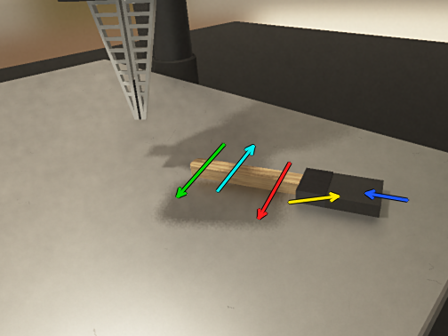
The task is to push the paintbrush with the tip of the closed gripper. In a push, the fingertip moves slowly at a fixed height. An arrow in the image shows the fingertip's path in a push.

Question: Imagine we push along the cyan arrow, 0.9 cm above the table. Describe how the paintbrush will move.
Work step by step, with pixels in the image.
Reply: The push goes from [217, 190] to [253, 146].
In the image, it goes mostly up.
The center of mass is at [296, 183].
The push's line passes left of the center of mass.
Pushing up, left of the center of mass, turns it clockwise.
Answer: It slides, and turns clockwise by about 35° (seen from above).
